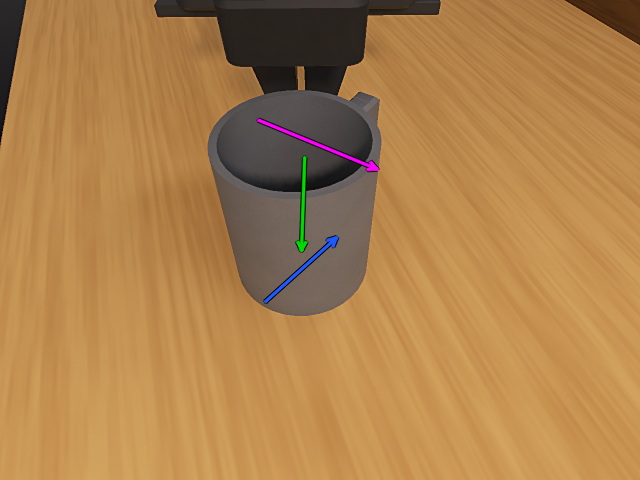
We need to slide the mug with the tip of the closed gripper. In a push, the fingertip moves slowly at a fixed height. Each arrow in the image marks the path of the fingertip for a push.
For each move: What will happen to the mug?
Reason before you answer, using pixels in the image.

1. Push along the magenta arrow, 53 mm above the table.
Center of mass: (307, 207)
Path: (258, 120) to (376, 169)
Looking along the push, its line passes 23 mm left of the center of mass.
Pushing on the left turns it clockwise.
Answer: It slides, and turns clockwise by about 45° (seen from above).
